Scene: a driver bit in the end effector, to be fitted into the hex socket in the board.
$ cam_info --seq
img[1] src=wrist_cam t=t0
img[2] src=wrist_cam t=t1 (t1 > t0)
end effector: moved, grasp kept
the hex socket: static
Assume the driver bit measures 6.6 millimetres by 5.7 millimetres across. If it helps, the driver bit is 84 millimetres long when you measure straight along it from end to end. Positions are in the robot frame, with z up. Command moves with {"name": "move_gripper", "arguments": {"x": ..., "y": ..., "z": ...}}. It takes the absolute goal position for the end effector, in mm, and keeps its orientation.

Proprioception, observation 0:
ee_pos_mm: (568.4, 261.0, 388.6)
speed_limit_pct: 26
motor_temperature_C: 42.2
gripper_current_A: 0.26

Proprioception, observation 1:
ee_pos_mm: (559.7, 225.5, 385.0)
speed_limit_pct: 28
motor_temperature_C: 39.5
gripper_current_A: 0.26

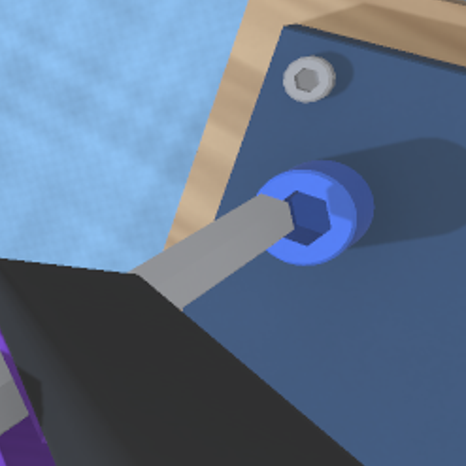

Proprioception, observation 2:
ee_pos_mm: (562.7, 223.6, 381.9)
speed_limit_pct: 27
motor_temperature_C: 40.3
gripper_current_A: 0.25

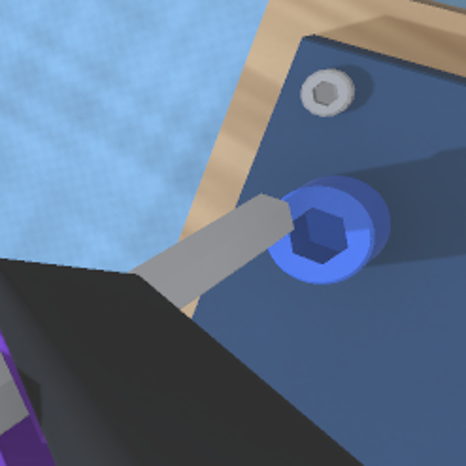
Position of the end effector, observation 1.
(559.7, 225.5, 385.0)

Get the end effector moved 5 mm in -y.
{"name": "move_gripper", "arguments": {"x": 562.7, "y": 218.6, "z": 381.9}}

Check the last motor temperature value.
40.3 C
